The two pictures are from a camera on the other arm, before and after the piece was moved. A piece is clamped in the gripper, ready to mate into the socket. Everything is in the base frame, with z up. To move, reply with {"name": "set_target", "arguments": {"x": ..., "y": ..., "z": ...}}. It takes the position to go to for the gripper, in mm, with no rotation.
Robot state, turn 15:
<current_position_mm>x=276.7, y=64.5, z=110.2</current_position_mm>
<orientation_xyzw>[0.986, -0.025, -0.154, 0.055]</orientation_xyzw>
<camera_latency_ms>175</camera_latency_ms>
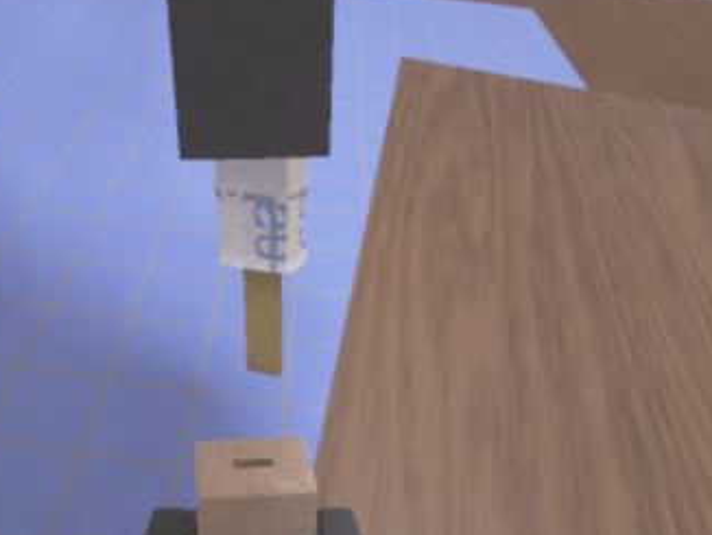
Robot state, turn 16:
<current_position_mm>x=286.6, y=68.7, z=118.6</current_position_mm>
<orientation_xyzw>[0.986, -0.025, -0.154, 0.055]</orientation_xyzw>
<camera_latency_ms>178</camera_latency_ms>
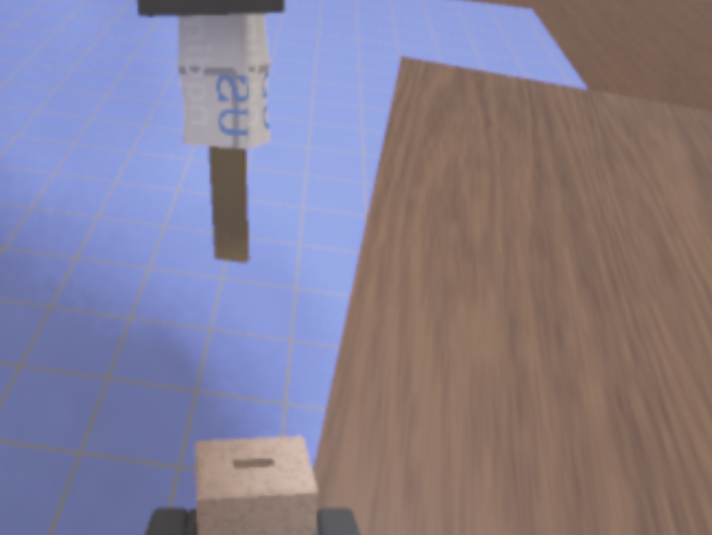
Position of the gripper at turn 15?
x=276.7, y=64.5, z=110.2
